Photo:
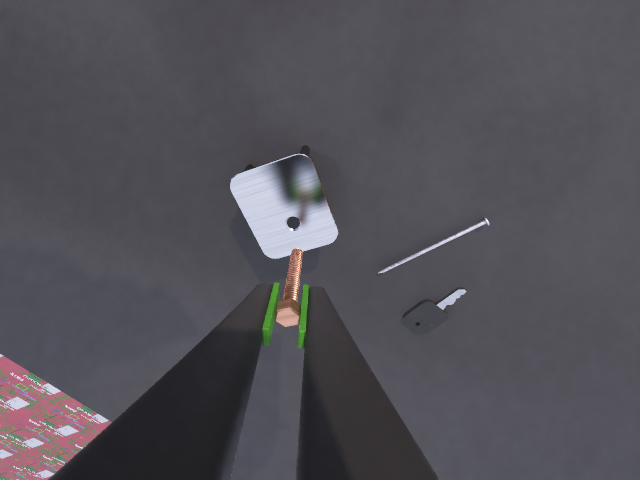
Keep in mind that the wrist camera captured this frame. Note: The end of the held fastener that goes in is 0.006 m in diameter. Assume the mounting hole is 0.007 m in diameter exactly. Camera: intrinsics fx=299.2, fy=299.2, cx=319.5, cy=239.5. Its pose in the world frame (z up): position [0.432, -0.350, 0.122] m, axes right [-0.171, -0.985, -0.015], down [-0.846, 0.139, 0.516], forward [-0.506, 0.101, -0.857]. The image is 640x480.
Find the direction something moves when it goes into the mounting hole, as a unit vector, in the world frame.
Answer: [0.00, 0.00, -1.00]
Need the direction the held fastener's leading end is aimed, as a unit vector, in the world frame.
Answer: [0.01, -0.01, -1.00]
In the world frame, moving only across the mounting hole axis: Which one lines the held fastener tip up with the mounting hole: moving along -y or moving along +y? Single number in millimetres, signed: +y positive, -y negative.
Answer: 2
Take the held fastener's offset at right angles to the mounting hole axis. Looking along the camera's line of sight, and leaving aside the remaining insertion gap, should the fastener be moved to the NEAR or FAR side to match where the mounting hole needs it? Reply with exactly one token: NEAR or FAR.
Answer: NEAR
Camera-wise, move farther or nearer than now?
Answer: Nearer
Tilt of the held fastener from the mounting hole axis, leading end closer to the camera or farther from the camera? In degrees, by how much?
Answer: Closer, 0.9 deg
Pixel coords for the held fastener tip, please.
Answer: (297, 252)
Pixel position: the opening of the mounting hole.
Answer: (293, 223)
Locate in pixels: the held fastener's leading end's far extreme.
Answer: (296, 257)
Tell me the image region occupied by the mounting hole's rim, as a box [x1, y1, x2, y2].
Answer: [286, 218, 299, 229]
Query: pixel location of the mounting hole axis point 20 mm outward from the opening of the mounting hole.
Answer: (289, 243)
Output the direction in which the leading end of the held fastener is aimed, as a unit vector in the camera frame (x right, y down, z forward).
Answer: [0.02, -0.53, 0.85]
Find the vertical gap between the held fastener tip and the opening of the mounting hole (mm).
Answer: 17 mm
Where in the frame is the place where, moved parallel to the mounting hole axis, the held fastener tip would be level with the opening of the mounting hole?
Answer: (299, 235)
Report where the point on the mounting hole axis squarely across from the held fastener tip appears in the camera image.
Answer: (290, 239)
